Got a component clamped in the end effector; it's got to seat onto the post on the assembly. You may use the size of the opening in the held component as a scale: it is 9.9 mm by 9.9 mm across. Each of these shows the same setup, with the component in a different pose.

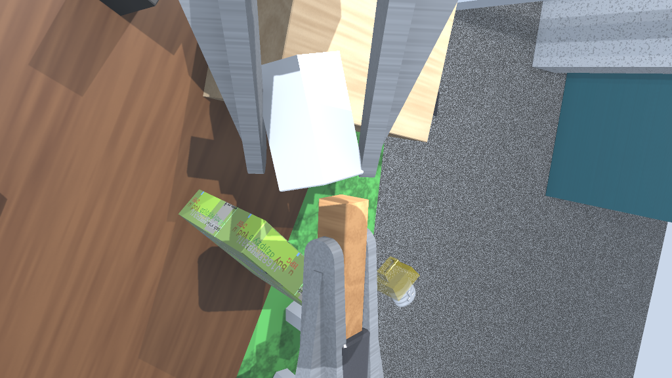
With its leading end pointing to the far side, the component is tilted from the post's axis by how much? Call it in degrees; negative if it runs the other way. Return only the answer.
-2
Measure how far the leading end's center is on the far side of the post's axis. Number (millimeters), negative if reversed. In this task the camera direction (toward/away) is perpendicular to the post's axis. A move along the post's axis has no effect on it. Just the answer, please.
-5.7
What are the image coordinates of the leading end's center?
(320, 180)
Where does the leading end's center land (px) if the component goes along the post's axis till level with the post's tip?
(319, 202)

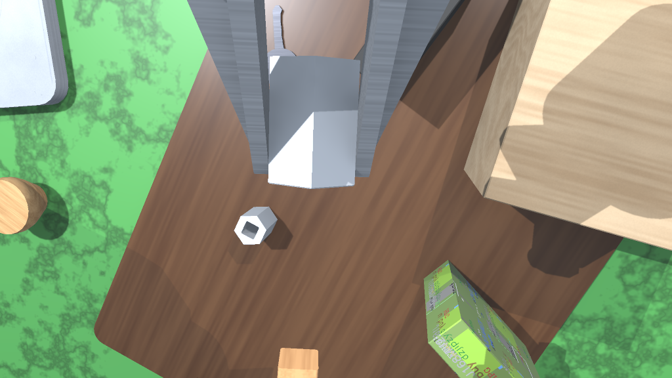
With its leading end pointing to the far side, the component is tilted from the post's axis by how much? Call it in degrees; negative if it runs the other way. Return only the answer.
0
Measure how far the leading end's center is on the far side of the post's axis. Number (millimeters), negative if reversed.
7.0
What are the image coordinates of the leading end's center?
(311, 181)
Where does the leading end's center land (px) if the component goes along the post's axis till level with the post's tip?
(299, 344)

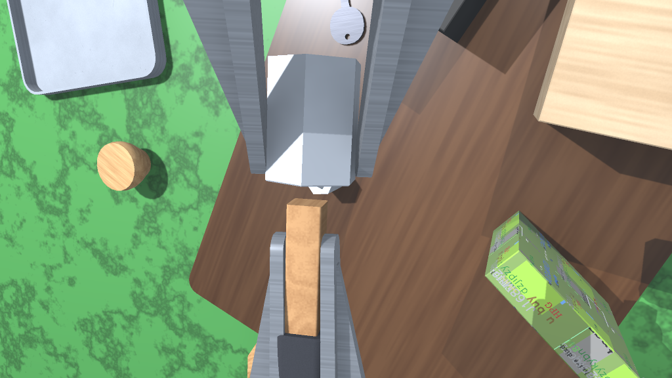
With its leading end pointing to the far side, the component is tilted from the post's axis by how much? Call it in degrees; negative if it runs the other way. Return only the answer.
-2
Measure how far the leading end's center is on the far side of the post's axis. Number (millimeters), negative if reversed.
-12.3
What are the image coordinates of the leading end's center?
(311, 180)
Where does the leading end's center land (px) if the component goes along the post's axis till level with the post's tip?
(310, 212)

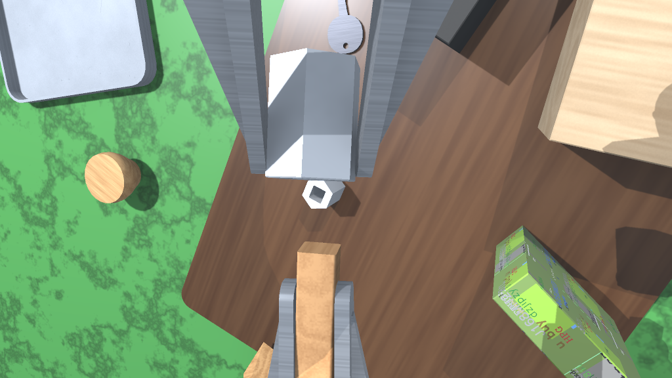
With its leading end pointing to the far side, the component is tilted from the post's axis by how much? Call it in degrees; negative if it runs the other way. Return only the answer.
-10
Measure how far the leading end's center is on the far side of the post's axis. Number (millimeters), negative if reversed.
0.1
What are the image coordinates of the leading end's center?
(311, 179)
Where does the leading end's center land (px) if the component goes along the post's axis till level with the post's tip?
(309, 247)

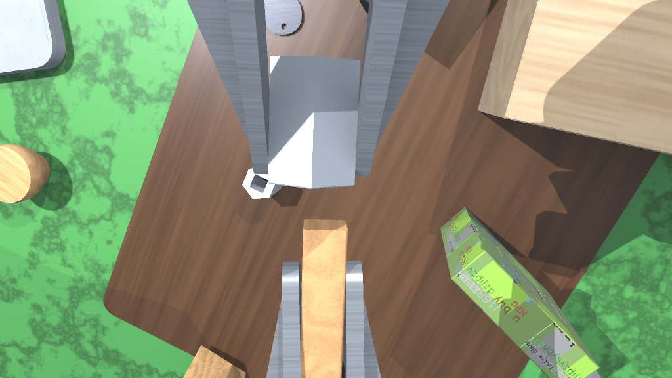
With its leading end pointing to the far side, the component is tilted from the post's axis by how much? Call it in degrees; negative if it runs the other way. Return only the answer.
0
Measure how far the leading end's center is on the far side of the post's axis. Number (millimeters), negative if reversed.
12.4
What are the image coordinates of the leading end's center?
(311, 181)
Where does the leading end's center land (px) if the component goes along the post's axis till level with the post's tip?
(310, 211)

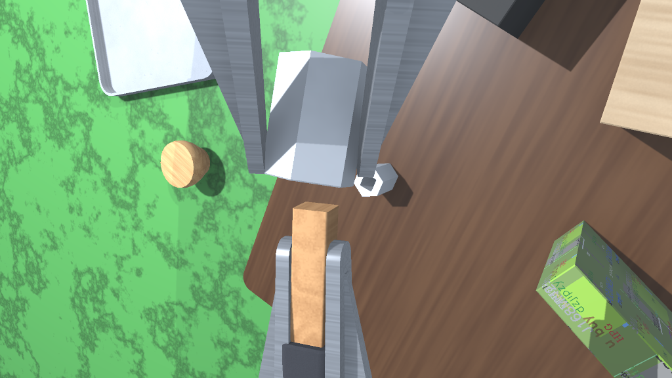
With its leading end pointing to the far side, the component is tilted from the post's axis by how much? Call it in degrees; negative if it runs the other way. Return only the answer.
-5
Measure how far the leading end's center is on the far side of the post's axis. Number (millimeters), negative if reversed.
-6.3
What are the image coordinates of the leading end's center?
(308, 180)
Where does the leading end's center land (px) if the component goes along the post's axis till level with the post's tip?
(307, 211)

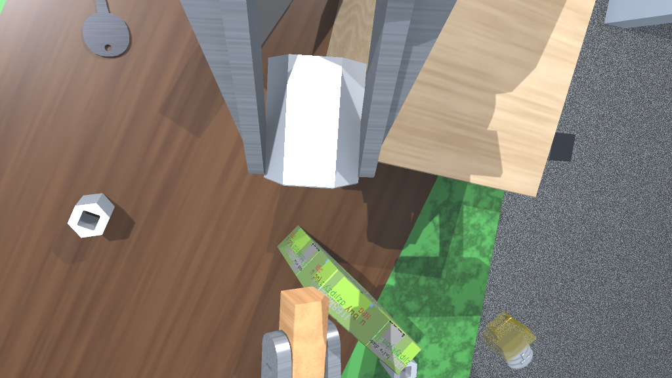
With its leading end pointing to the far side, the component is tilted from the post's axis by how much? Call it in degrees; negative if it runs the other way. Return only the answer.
0
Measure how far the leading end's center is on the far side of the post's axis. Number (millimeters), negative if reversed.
0.1
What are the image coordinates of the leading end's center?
(310, 180)
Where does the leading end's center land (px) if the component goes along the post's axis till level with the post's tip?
(304, 295)
